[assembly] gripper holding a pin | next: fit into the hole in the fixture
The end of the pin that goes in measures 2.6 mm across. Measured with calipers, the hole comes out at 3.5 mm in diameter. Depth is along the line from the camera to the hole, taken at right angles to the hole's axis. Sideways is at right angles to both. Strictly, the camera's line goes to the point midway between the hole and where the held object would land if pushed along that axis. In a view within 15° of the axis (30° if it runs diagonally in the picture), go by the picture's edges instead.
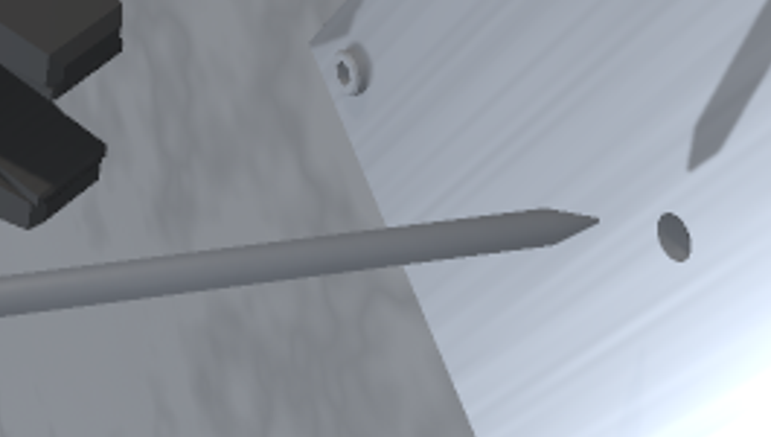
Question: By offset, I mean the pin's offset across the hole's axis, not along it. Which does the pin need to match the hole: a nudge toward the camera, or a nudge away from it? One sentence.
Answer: It needs a nudge toward the camera.
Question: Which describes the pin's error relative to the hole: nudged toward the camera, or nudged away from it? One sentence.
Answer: It's nudged away from the camera.
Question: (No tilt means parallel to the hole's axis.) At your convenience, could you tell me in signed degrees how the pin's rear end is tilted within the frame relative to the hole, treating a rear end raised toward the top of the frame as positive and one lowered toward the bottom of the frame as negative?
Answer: +6°
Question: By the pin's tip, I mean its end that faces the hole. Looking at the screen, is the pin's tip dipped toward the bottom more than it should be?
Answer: Yes
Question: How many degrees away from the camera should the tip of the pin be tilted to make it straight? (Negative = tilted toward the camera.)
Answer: 6°
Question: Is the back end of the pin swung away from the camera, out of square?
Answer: Yes
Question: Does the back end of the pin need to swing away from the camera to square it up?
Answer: No
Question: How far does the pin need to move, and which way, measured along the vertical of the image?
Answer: 2 mm toward the bottom
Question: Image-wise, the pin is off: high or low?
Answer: High
